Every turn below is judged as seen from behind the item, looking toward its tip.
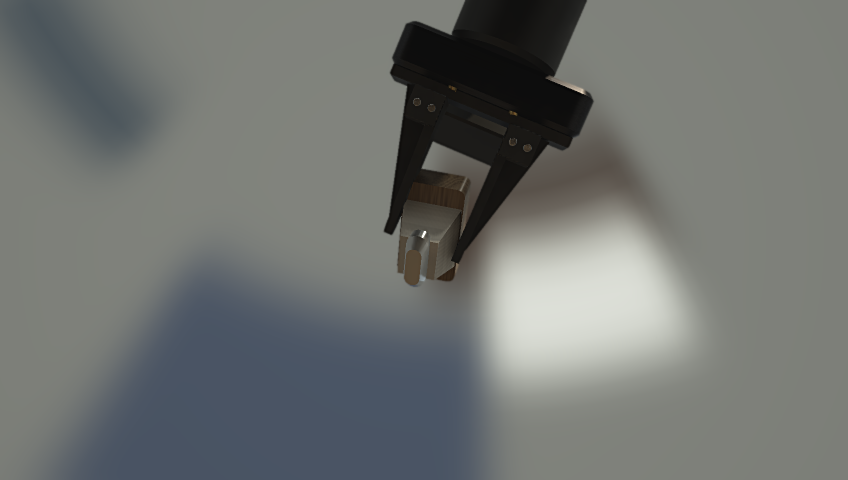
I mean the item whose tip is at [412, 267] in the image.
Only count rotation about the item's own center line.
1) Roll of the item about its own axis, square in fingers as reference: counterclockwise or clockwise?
clockwise
